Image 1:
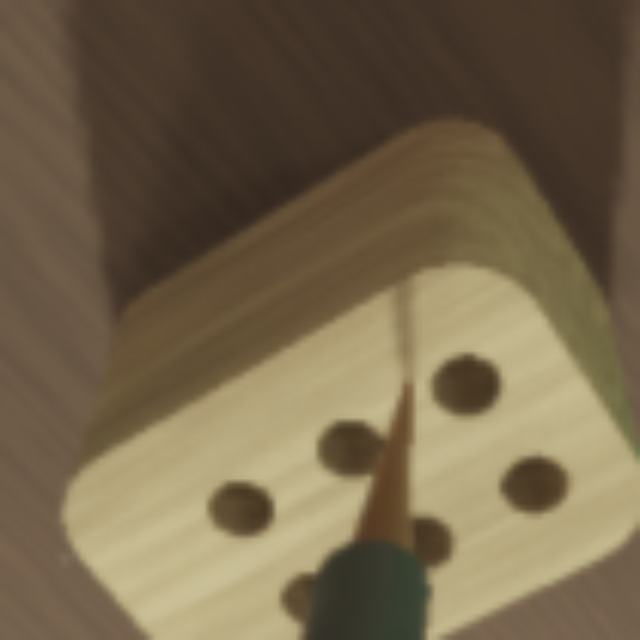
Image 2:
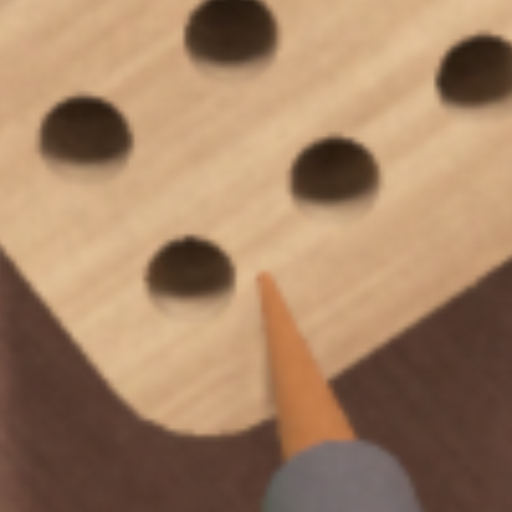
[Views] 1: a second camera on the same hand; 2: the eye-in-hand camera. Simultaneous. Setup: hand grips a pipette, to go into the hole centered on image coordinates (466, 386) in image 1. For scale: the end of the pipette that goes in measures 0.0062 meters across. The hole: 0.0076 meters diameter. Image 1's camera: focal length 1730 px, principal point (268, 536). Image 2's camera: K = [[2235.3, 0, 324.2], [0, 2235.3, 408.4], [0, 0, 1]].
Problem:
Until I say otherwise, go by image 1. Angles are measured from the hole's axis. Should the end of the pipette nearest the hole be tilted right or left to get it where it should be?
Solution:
left
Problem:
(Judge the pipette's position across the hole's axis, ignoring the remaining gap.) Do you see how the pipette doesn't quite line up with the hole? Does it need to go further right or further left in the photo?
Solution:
It needs to go further right.
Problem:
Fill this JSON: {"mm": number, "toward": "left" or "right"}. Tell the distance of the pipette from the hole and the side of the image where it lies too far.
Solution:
{"mm": 6.1, "toward": "left"}
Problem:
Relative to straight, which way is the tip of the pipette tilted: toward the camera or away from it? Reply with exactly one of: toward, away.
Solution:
away
